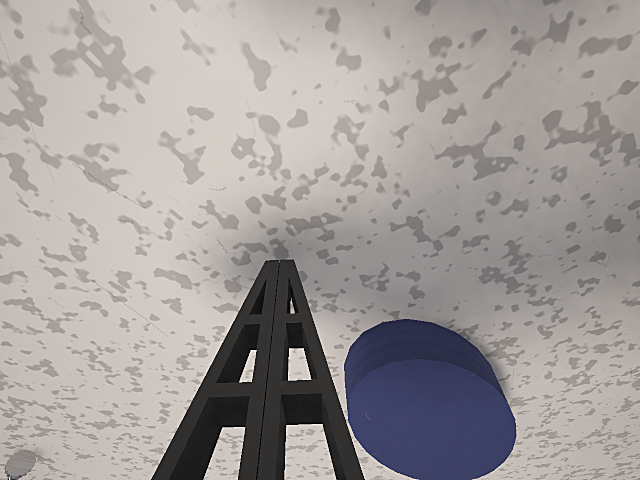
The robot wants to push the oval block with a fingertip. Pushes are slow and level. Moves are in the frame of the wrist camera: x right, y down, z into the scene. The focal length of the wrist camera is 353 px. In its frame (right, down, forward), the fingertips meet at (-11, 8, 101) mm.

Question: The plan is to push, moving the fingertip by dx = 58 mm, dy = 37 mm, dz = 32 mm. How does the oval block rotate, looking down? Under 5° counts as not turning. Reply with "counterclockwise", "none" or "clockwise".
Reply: clockwise

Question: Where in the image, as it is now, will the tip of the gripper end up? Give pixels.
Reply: (443, 359)

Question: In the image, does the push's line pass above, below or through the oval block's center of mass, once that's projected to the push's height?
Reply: Above it

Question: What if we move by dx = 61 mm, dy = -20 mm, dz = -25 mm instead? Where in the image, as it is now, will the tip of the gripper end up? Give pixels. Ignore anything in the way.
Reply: (548, 187)
